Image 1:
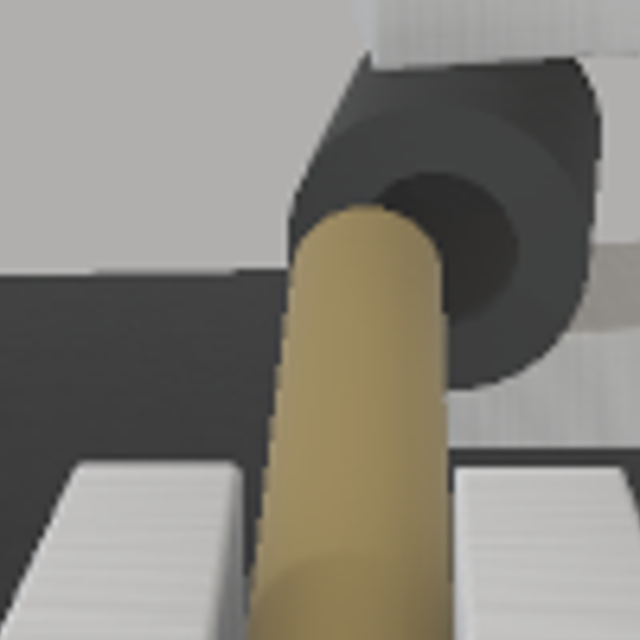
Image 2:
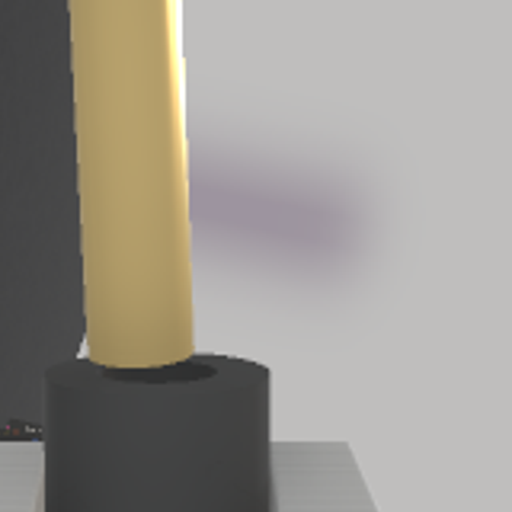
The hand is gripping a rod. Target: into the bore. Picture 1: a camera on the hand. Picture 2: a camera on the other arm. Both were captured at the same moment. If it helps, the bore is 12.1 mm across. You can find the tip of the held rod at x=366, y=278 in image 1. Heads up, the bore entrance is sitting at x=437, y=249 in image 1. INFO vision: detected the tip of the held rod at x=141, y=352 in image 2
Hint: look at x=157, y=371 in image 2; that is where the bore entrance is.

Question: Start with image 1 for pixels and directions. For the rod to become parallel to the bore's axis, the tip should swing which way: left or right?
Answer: Right
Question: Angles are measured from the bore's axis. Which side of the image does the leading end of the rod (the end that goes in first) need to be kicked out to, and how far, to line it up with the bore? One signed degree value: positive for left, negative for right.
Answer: -7°
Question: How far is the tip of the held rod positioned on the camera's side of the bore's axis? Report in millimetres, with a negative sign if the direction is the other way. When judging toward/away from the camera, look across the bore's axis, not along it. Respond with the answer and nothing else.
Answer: -3.5
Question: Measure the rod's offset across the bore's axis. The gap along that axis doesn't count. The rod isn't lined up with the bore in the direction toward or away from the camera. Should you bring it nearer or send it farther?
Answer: Nearer
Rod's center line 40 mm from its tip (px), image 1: x=354, y=553
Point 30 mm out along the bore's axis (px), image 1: x=388, y=419
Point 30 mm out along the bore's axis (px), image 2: x=157, y=71
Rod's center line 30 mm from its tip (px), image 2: x=128, y=65
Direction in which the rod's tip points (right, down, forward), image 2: [0.04, 0.99, 0.14]
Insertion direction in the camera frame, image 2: [0.00, 1.00, 0.03]
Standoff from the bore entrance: 1.0 mm
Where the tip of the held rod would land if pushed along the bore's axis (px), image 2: x=141, y=361
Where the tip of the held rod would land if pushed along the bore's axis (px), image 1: x=368, y=273
